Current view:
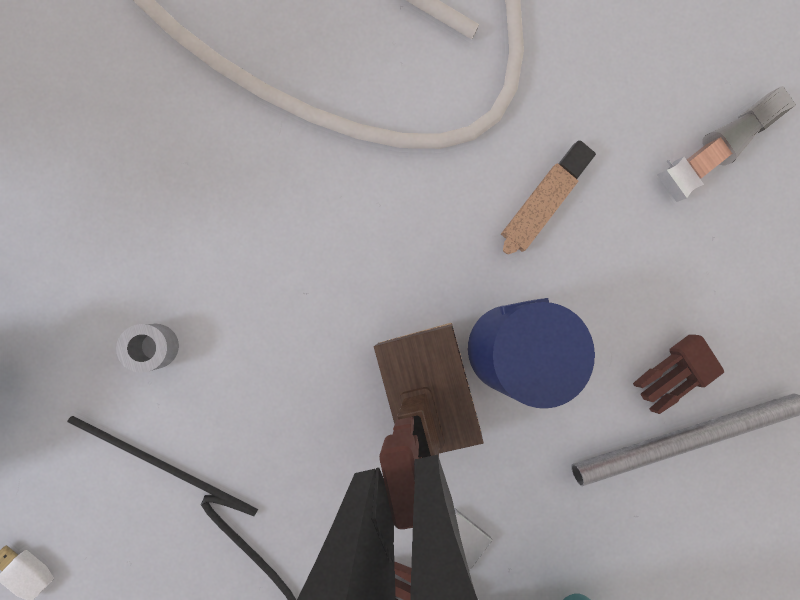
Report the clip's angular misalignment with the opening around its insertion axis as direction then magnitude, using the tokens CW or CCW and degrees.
CW 3

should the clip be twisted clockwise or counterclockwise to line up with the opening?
counterclockwise

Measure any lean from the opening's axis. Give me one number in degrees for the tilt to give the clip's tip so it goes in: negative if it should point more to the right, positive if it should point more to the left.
-2°

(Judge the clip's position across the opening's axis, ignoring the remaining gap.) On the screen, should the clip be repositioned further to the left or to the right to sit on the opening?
It should be repositioned further to the right.

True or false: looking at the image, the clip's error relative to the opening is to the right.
False

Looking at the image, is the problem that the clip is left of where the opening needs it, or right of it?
It's left of it.

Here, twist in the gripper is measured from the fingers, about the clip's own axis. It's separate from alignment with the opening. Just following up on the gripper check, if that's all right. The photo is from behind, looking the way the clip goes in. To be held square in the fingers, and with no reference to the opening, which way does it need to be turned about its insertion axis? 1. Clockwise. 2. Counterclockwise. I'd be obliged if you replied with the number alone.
2
